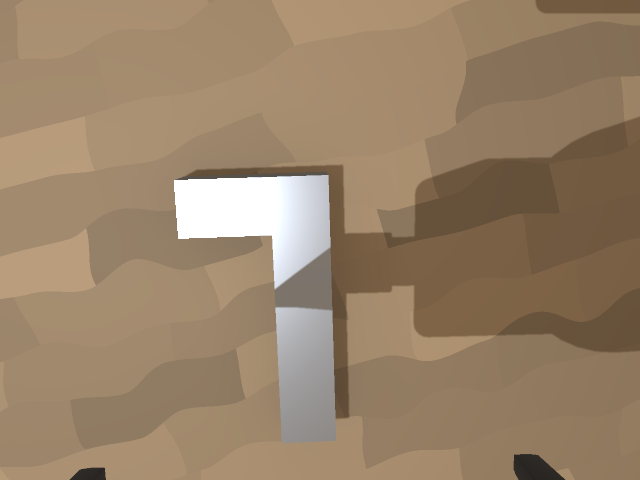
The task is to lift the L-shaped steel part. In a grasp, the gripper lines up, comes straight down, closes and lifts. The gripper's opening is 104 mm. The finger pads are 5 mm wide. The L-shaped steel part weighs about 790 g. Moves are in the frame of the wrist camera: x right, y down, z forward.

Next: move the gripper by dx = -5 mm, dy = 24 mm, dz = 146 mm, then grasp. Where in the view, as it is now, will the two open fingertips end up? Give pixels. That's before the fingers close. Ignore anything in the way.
[201, 406] and [408, 400]

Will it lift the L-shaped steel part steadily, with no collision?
No
